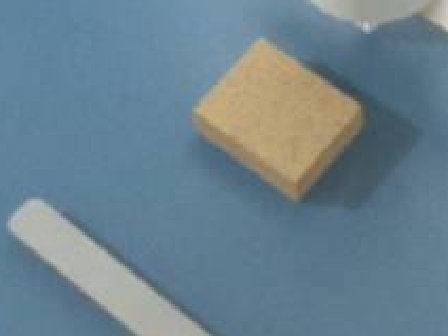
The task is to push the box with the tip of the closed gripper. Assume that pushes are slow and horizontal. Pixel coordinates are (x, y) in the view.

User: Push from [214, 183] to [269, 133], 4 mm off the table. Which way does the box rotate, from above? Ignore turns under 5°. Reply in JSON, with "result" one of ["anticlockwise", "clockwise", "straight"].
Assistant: {"result": "straight"}
